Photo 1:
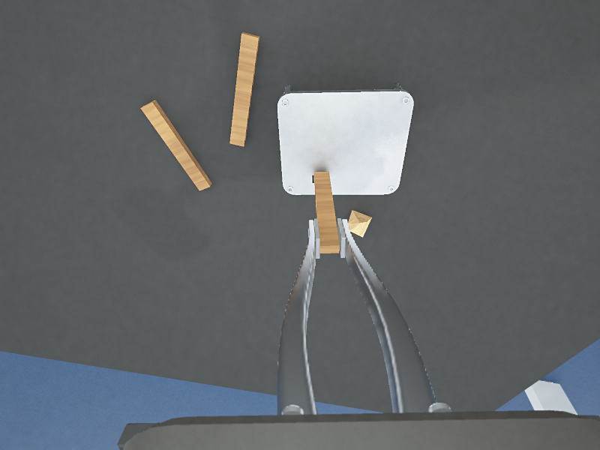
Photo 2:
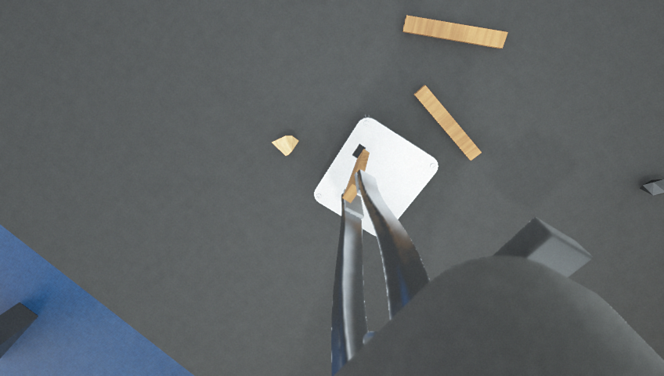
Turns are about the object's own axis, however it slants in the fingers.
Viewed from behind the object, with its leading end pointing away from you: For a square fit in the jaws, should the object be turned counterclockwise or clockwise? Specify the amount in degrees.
0.0°
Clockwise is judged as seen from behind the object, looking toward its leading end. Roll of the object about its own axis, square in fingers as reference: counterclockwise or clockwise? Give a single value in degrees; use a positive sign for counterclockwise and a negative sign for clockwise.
0.0
